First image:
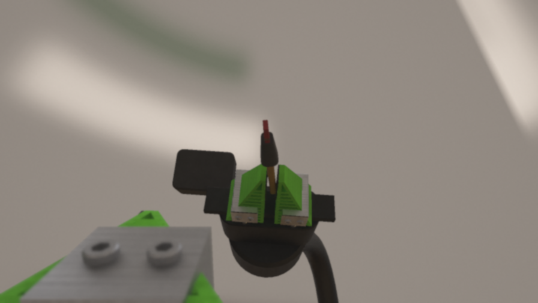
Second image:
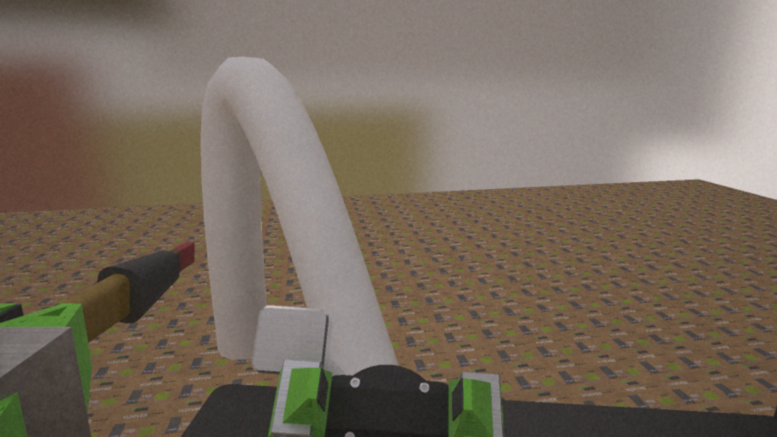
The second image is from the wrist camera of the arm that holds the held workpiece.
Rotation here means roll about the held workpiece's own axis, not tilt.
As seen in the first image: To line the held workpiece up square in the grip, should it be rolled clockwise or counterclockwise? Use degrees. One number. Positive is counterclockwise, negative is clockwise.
-7.3

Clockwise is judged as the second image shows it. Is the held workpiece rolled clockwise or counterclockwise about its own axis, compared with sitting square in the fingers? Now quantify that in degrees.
clockwise, 7.3 degrees

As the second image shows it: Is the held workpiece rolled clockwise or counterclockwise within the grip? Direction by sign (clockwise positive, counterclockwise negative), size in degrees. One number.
+7.3

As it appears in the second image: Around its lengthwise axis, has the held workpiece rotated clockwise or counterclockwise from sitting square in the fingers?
clockwise

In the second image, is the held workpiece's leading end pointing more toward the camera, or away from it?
away
